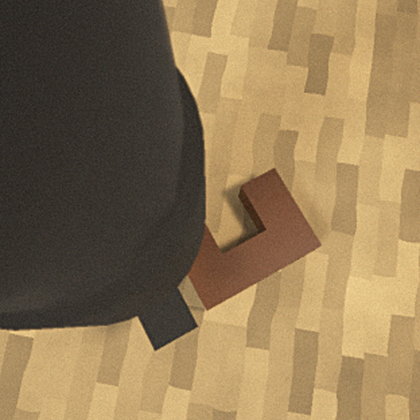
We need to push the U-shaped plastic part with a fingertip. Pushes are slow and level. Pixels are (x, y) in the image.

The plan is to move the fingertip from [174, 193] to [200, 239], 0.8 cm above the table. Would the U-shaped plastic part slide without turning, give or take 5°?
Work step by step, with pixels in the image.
In the image, it goes mostly down.
The center of mass is at [243, 244].
The push's line passes left of the center of mass.
Pushing down, left of the center of mass, turns it counterclockwise.
Answer: No.
